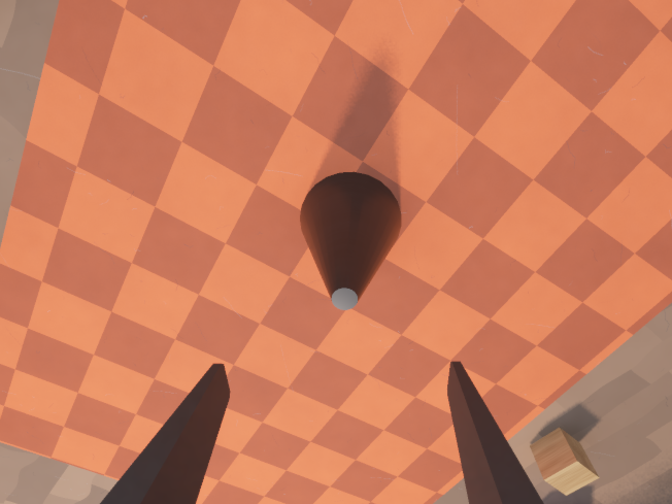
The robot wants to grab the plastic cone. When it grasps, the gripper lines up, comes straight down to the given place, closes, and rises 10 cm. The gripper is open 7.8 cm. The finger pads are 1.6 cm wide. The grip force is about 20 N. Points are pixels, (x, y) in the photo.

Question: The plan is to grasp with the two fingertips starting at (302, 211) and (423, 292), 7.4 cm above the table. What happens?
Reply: A finger catches its edge, and pushes it aside.
